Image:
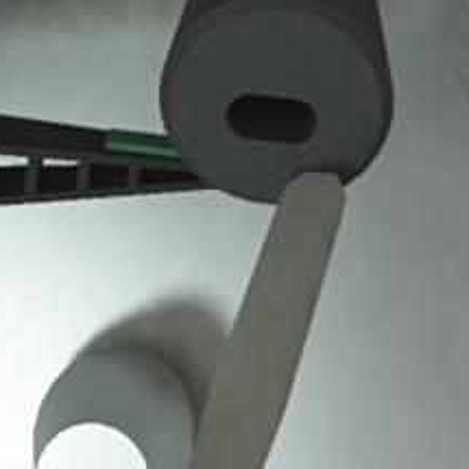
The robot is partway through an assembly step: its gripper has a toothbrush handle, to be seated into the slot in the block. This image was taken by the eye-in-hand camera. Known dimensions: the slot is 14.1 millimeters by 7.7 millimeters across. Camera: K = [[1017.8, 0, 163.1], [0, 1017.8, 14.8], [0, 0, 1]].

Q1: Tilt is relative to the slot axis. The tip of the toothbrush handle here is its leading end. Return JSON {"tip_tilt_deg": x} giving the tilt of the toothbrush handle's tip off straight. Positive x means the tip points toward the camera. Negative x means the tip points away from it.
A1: {"tip_tilt_deg": 14}
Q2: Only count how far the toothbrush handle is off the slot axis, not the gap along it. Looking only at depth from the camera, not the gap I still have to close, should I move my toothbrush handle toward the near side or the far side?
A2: Toward the near side.
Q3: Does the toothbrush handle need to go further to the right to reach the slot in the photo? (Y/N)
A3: N
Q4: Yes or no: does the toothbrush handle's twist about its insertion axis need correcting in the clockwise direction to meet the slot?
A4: Yes
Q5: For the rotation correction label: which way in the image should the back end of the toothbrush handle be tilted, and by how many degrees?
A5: Right, 13°
